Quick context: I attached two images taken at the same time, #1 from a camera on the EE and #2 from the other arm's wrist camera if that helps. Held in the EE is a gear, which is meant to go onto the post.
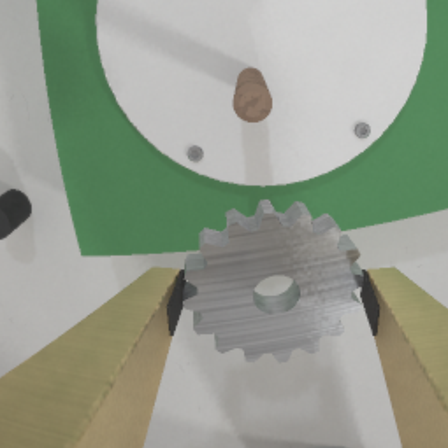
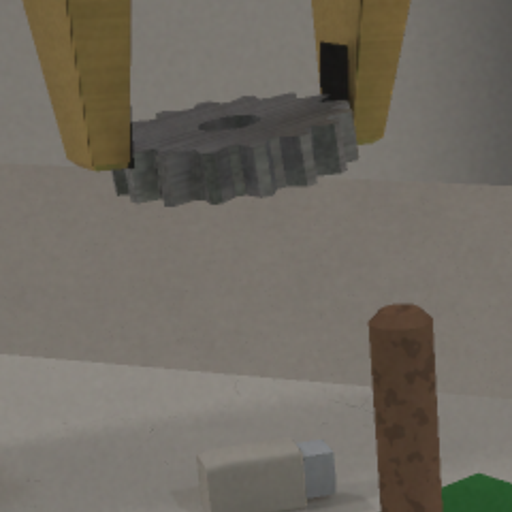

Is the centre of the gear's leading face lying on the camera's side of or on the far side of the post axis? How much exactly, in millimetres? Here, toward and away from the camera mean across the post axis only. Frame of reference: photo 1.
far side, 40.6 mm
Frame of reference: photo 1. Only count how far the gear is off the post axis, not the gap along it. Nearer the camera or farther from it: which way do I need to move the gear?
Nearer the camera.
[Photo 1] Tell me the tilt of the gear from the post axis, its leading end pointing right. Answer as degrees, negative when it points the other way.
-4.9
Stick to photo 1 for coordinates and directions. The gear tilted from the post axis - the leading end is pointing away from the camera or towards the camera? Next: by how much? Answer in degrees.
towards, 0.8°
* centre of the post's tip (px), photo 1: (252, 104)
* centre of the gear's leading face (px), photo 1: (271, 277)
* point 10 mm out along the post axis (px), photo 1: (253, 110)
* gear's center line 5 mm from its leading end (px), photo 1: (274, 288)
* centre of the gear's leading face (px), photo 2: (237, 171)
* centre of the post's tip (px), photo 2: (399, 309)
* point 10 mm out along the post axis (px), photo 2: (396, 247)
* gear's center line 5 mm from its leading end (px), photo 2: (232, 142)
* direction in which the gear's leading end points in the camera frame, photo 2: [0.11, 0.89, 0.44]
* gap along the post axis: 17.1 mm
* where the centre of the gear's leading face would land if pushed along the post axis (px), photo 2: (246, 269)
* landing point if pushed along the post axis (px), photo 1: (268, 247)
